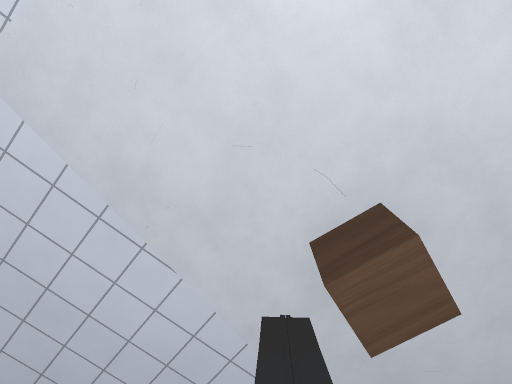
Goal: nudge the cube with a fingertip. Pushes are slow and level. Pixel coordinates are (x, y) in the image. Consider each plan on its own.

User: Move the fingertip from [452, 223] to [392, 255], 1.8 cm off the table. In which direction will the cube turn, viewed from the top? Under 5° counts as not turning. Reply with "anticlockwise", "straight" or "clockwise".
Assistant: straight

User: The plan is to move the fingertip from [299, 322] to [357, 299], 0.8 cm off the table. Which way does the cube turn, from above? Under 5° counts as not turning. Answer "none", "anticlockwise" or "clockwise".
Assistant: anticlockwise

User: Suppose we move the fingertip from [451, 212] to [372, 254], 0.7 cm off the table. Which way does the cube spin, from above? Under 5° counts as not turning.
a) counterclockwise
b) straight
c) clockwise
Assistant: b
